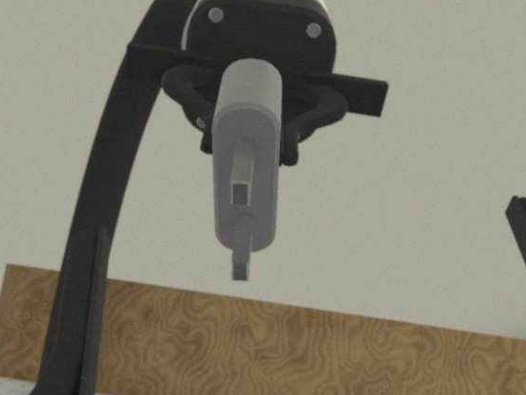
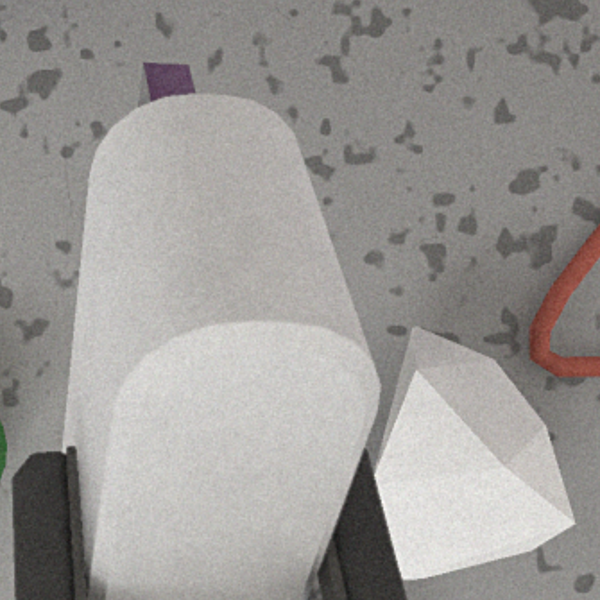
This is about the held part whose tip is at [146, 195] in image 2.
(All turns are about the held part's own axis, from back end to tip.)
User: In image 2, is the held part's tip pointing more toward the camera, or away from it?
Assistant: Away

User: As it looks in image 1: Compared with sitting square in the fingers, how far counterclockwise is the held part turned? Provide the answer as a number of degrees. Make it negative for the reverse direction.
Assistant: 7
